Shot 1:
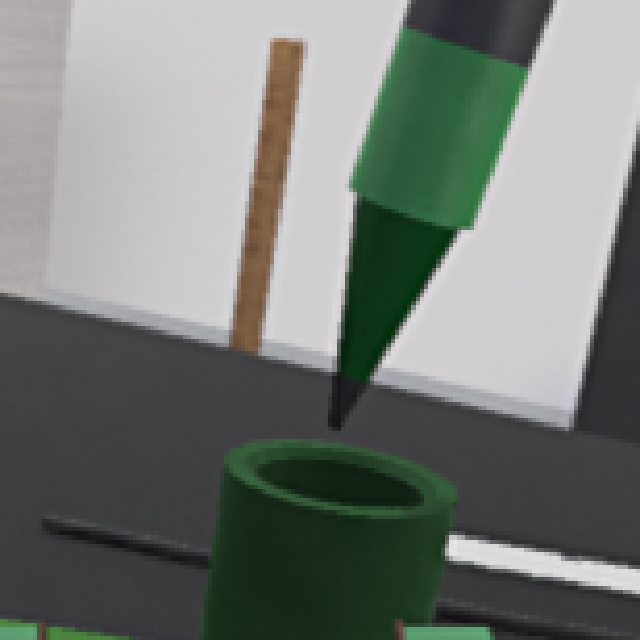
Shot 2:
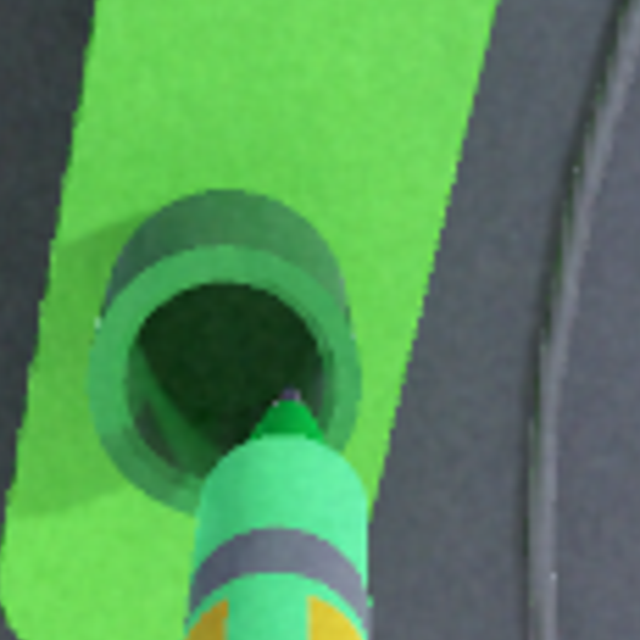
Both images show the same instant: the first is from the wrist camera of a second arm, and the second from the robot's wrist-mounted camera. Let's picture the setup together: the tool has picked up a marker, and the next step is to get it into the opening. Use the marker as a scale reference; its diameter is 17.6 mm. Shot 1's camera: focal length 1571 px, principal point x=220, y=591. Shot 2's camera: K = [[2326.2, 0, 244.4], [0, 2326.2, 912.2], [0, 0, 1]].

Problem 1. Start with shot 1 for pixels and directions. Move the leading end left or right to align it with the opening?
Right

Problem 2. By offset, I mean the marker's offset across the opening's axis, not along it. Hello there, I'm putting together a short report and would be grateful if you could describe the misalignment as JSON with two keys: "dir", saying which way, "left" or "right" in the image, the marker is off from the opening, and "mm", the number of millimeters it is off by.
{"dir": "left", "mm": 2.1}

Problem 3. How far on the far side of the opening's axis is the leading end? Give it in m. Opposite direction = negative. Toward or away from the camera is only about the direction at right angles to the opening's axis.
0.0073

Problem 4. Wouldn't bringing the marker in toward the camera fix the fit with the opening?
Yes

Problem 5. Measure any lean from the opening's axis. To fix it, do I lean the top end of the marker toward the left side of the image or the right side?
Left side
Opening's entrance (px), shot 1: x=341, y=476
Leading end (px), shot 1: x=333, y=427
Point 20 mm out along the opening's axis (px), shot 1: x=366, y=331
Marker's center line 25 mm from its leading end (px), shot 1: x=393, y=255
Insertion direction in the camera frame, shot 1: [-0.14, 0.92, 0.36]
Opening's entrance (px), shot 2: x=224, y=386
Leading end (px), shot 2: x=290, y=394
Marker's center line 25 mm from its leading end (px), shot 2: x=284, y=487
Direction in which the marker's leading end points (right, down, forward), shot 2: [0.04, -0.58, 0.82]
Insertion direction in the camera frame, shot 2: [0.00, -0.44, 0.90]
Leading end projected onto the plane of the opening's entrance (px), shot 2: x=289, y=385
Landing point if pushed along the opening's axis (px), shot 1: x=328, y=458
